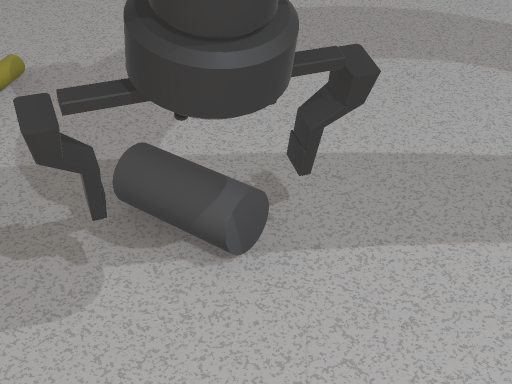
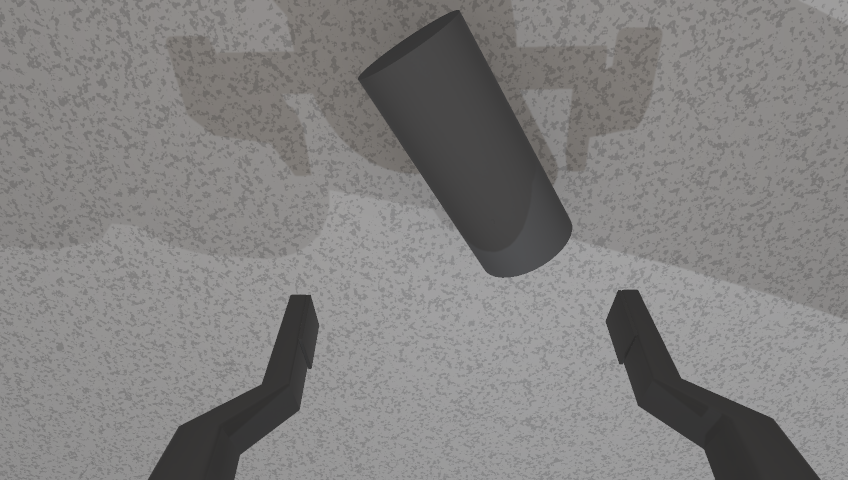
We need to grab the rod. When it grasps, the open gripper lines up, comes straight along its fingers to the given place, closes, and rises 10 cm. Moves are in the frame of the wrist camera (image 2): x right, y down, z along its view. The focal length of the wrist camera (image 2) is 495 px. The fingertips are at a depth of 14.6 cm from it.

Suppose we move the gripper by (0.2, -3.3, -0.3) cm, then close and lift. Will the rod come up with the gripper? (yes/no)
no

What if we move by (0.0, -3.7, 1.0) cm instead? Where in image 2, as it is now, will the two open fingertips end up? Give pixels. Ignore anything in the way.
(322, 189) and (599, 184)
